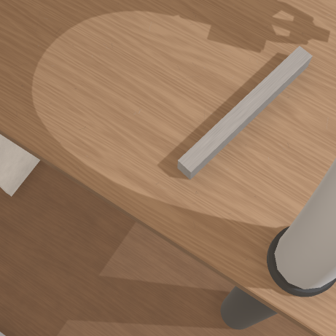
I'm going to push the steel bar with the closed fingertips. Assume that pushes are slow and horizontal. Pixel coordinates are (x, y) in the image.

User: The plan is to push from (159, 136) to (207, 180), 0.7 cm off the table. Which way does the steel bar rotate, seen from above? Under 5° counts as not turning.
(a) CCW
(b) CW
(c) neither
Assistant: a
